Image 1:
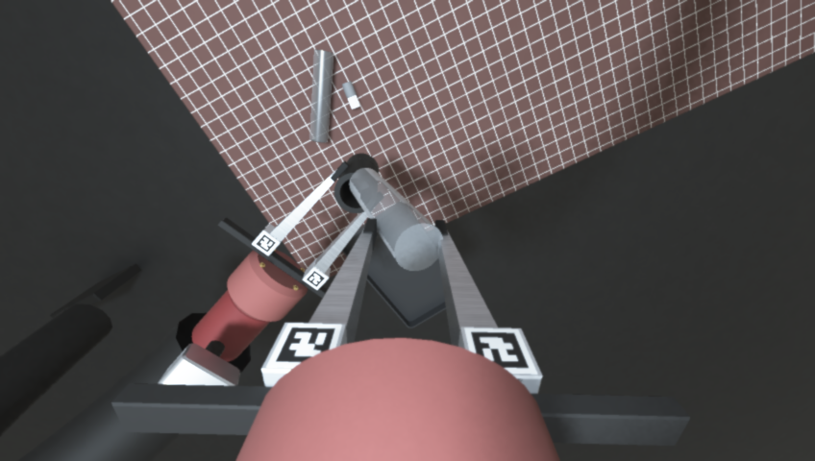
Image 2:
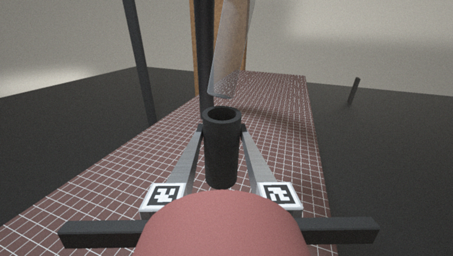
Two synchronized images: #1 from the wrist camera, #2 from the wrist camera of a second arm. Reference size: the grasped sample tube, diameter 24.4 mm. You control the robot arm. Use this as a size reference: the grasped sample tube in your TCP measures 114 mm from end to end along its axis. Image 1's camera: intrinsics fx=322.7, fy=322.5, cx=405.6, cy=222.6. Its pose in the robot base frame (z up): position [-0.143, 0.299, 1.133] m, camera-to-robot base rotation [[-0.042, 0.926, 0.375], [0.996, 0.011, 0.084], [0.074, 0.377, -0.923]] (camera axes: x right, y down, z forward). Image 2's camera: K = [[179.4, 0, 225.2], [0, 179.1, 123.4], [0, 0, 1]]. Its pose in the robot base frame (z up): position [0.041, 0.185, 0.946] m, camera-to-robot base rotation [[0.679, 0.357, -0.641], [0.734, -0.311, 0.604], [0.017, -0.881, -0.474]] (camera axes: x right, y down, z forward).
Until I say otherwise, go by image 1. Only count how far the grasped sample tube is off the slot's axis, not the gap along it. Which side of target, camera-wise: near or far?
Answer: Near.

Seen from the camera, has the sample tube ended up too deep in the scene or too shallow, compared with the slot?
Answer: Too shallow

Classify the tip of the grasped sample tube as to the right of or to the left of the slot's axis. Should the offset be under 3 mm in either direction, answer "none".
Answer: Right

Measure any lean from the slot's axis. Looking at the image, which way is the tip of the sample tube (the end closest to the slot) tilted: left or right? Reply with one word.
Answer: left

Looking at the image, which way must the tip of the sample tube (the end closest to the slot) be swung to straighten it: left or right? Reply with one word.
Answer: right

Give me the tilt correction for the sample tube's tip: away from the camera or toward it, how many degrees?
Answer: Toward the camera, 5°

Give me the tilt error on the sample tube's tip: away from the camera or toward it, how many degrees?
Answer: Away from the camera, 5°

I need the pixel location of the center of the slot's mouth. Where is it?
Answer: [355, 193]

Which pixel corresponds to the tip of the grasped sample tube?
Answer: [365, 183]

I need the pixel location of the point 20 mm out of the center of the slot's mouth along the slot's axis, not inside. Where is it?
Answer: [353, 201]

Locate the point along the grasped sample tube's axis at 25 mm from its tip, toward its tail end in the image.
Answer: [373, 192]

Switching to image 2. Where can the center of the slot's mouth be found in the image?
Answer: [221, 113]

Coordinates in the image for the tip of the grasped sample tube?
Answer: [220, 95]

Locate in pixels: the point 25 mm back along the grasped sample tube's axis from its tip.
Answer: [225, 67]

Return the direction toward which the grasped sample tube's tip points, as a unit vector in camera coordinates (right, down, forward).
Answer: [-0.21, 0.93, 0.30]

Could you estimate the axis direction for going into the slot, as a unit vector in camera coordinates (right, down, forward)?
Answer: [-0.02, 0.87, 0.50]

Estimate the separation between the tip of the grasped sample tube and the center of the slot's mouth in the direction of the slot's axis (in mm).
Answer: 11

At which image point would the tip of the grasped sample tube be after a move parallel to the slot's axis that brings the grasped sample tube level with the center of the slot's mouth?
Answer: [220, 106]

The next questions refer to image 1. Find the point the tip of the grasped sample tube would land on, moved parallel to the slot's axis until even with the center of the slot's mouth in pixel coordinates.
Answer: [366, 179]
